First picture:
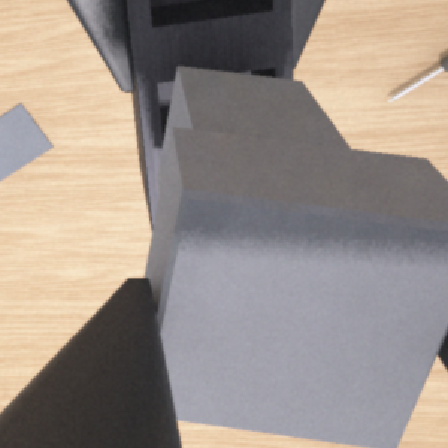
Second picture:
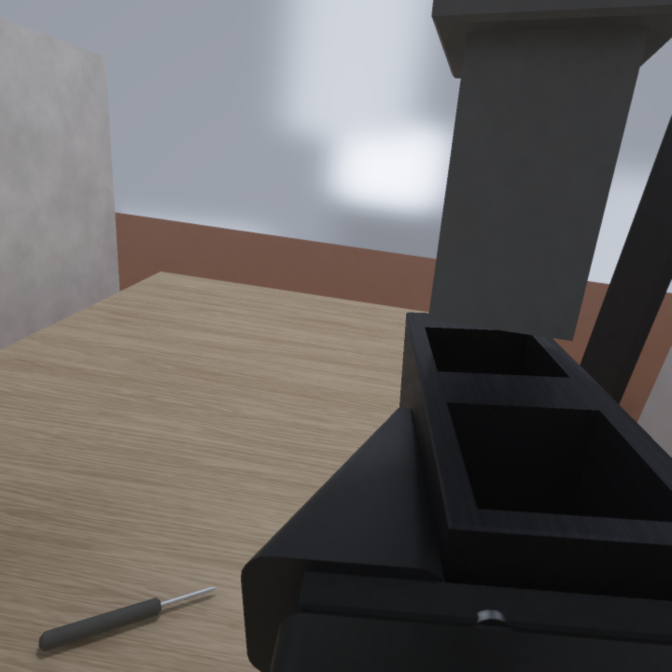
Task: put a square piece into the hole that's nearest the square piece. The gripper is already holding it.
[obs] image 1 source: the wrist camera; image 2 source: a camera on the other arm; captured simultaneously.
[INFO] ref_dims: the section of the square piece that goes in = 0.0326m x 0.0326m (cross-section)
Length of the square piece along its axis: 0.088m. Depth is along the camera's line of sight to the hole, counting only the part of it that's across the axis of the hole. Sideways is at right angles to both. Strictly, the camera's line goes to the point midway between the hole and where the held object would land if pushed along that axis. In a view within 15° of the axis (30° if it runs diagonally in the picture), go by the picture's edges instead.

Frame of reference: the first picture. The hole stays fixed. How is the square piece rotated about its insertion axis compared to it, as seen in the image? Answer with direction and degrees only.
clockwise 14.3 degrees
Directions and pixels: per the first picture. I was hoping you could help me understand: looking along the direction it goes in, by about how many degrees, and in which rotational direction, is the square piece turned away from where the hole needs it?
14.3° clockwise
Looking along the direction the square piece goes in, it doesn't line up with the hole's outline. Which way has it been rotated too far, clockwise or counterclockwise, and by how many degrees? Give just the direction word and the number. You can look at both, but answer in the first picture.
clockwise 14.3
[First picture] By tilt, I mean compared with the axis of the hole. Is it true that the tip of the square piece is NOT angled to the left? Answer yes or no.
yes
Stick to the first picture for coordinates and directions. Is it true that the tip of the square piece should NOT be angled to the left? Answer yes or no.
no
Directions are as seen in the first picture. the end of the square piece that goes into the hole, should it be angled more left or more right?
left
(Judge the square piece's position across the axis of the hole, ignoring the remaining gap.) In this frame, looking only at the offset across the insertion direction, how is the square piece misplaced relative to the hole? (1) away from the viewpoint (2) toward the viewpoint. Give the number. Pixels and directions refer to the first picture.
2
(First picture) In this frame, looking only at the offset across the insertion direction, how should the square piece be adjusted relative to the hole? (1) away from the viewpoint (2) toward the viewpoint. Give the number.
1
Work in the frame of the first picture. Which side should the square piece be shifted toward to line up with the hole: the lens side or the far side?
the far side
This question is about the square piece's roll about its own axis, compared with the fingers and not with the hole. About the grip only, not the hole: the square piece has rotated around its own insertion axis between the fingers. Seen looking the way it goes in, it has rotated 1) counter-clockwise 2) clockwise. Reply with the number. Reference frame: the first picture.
2
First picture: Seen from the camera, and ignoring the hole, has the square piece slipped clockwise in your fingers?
Yes
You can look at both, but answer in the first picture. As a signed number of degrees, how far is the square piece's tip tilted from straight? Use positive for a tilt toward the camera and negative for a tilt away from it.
+2.1°
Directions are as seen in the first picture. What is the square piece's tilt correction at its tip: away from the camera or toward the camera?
The tip needs 2.1° away from the camera.
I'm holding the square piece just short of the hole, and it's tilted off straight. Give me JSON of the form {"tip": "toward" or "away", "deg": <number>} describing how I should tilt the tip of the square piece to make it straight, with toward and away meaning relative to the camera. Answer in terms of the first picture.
{"tip": "away", "deg": 2.1}
